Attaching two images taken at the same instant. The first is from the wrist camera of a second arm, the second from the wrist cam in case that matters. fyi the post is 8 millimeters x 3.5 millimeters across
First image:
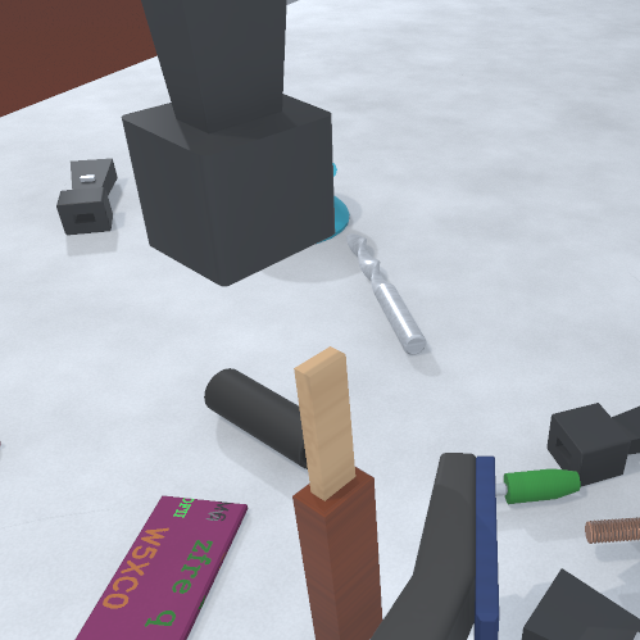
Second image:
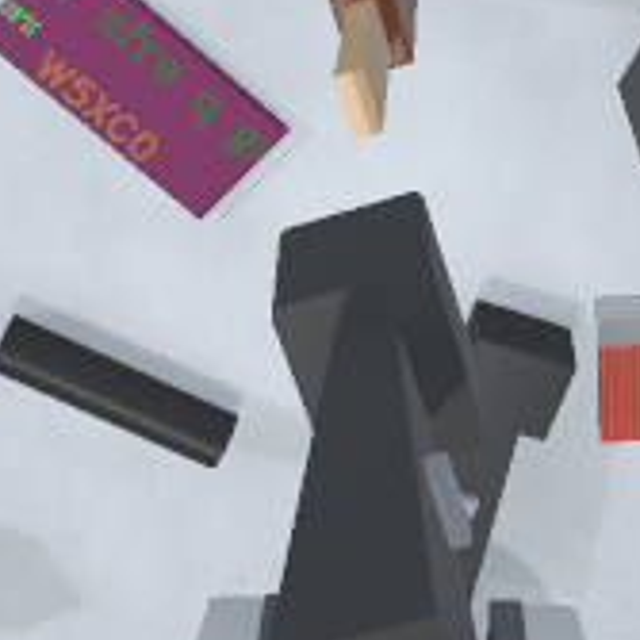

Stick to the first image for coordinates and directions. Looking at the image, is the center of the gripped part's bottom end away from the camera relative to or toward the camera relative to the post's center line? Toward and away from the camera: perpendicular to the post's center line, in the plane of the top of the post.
Toward
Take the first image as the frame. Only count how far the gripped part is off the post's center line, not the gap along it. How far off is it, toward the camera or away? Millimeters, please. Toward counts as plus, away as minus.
+6.8 mm
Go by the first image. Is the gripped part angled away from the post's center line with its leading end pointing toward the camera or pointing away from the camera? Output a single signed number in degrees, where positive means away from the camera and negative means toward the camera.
3
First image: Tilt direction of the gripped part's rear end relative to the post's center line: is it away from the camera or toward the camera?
Toward
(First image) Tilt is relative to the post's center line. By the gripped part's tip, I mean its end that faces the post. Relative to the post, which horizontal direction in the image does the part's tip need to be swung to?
Right
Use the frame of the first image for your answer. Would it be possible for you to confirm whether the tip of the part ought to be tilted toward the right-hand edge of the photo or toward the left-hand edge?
It ought to be tilted toward the right-hand edge.
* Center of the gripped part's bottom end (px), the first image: [245, 239]
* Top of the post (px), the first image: [320, 361]
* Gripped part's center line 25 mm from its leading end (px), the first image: [220, 32]
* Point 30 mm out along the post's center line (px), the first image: [300, 181]
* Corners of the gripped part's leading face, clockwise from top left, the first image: [145, 245], [263, 198], [338, 234], [224, 290]
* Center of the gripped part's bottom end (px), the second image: [377, 293]
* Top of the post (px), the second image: [358, 105]
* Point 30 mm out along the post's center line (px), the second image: [339, 221]
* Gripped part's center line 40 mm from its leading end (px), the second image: [389, 556]
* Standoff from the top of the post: 25.4 mm
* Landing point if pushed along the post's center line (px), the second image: [387, 186]
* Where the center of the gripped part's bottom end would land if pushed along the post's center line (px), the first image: [271, 393]
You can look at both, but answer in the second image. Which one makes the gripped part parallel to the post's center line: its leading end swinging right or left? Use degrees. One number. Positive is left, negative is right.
-4
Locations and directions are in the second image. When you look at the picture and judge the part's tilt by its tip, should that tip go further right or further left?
The tip should go further right.
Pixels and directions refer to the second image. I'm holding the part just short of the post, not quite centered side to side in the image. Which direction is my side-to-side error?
Rightward.
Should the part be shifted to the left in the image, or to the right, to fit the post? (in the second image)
It should be shifted to the left.
